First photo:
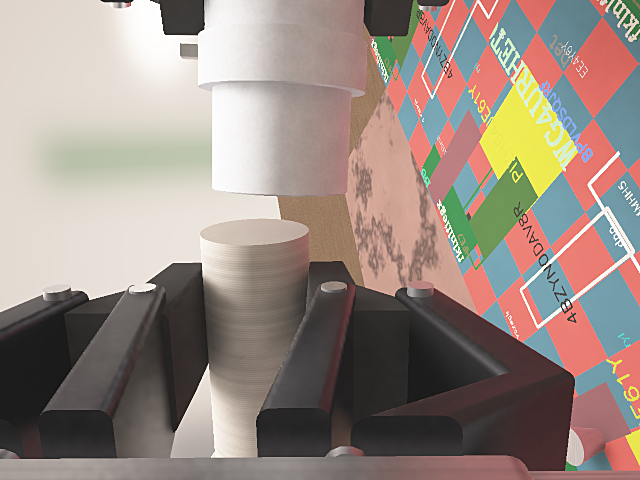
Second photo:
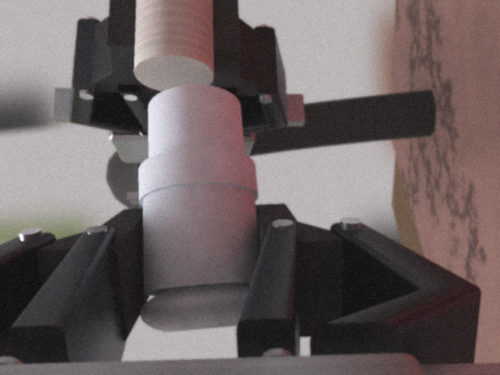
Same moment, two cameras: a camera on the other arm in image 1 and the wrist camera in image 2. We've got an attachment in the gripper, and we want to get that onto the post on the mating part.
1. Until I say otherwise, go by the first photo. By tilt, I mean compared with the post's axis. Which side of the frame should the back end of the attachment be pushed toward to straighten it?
Left
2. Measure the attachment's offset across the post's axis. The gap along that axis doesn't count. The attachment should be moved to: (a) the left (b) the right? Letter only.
a
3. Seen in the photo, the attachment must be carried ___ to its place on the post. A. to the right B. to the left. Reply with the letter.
B
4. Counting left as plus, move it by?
6 mm
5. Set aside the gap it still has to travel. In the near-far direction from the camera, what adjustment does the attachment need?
Move it farther from the camera.
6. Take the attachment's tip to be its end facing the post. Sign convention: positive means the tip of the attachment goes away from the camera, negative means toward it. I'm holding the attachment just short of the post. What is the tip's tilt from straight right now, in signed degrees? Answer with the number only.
-5
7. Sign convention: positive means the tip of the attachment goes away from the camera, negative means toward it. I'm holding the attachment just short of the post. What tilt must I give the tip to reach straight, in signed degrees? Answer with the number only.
5
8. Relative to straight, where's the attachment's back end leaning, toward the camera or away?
It's leaning away from the camera.
